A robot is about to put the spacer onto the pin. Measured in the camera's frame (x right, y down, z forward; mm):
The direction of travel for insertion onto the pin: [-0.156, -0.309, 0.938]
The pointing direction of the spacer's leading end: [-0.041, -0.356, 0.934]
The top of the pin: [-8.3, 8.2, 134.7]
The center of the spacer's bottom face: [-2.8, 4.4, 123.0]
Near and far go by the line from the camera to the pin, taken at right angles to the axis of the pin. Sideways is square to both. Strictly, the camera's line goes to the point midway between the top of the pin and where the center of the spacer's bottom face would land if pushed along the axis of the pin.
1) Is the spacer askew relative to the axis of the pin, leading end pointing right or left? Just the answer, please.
Right
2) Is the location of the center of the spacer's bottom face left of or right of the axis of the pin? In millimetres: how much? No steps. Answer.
6 mm right
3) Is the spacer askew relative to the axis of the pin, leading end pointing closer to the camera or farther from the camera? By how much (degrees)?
1° closer
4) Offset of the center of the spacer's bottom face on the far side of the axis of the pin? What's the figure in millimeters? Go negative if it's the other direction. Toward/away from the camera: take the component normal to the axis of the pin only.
-6
